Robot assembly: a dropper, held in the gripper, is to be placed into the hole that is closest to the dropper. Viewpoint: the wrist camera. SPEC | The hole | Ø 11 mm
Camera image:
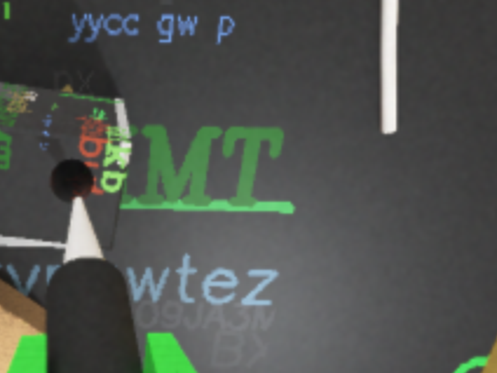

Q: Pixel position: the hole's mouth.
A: (71, 181)
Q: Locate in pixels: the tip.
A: (78, 201)
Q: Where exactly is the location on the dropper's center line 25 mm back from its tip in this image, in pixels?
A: (82, 249)
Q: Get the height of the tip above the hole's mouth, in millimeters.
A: 9.4
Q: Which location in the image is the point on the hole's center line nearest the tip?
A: (70, 193)
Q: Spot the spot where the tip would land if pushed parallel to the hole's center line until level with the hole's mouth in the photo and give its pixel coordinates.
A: (78, 189)
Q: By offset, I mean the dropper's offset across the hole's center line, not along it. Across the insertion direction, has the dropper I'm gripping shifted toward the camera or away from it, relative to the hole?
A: It has shifted away from the camera.
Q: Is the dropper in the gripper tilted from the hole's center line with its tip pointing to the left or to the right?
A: left
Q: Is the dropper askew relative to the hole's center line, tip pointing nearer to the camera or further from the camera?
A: nearer
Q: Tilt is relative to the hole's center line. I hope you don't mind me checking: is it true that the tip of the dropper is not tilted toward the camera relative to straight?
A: No
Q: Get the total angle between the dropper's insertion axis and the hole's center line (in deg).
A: 6
